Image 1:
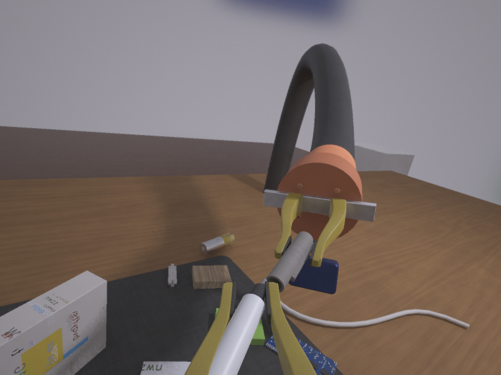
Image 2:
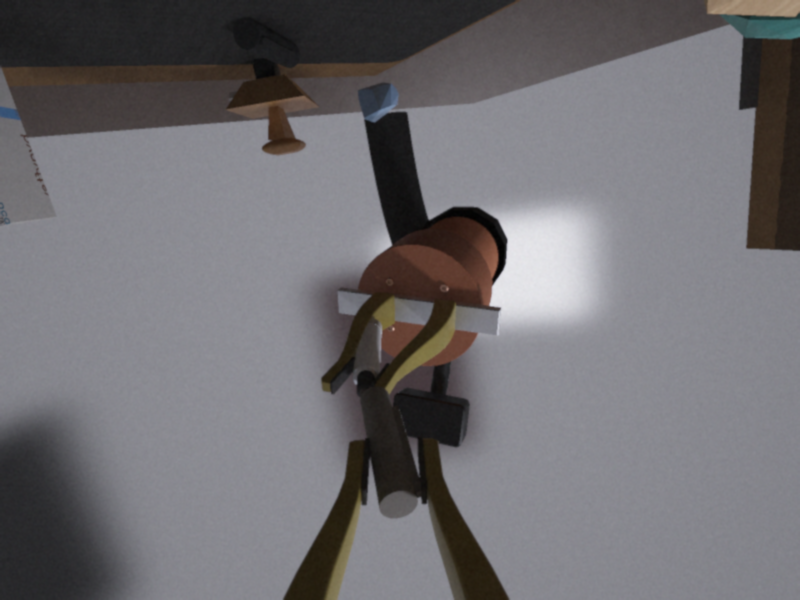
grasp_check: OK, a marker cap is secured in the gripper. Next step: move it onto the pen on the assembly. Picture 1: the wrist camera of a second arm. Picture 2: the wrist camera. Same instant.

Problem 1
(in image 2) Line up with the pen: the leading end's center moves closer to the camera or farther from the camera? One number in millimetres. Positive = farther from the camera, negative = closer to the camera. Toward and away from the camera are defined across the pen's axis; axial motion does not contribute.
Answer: 4.9

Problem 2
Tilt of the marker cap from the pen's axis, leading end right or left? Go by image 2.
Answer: Left

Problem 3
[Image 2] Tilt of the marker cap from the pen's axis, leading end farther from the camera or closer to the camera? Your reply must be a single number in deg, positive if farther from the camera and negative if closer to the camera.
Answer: -4

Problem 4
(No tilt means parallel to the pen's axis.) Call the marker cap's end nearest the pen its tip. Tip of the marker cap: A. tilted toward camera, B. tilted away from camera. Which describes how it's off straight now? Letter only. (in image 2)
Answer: A

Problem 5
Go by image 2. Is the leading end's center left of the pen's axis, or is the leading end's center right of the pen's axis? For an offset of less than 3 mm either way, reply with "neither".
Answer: Right

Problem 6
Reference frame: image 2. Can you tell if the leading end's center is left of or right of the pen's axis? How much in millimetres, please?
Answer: Right, 4.3 mm

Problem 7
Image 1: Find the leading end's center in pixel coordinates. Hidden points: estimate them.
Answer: (274, 284)

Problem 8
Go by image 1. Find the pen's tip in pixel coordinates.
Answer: (264, 280)

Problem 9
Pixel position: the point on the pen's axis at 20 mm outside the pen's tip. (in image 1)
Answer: (274, 260)

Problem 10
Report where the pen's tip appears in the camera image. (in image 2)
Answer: (363, 401)

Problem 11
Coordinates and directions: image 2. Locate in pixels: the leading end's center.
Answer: (374, 397)

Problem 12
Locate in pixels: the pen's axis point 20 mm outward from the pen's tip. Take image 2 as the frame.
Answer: (360, 433)

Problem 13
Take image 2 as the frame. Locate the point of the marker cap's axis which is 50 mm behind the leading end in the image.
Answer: (398, 504)

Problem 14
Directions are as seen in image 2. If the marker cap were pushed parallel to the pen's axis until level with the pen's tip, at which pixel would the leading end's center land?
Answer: (375, 392)

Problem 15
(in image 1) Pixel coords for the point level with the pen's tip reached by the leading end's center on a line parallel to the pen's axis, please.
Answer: (272, 288)

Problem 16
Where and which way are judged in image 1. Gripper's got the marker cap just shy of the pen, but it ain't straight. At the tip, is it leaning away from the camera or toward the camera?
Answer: Away

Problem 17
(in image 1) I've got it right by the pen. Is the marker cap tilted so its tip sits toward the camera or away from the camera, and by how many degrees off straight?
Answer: Tip away from the camera, 8°

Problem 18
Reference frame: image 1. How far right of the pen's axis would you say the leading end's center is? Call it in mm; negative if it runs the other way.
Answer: 5.9

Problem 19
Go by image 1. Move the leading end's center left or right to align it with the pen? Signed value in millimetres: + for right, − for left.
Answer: -5.9
